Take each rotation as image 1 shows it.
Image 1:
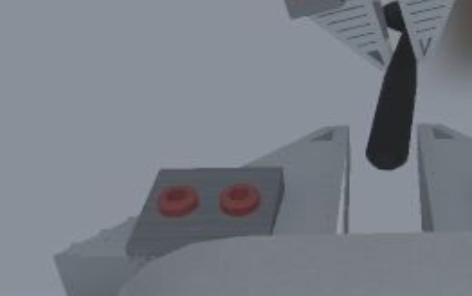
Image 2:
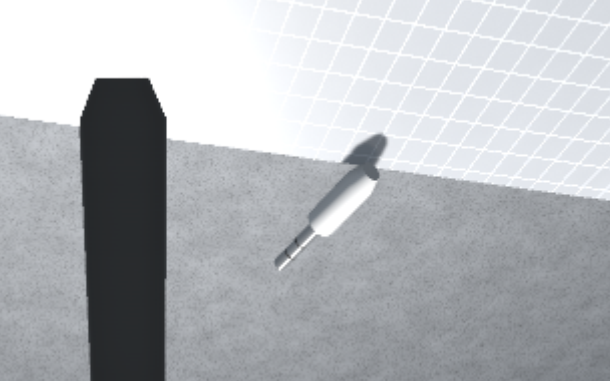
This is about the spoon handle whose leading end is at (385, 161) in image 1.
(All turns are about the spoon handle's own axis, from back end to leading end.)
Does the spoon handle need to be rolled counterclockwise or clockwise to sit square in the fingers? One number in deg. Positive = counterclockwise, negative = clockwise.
+18
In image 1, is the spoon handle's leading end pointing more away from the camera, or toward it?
Toward
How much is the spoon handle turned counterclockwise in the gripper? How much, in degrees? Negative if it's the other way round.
-18
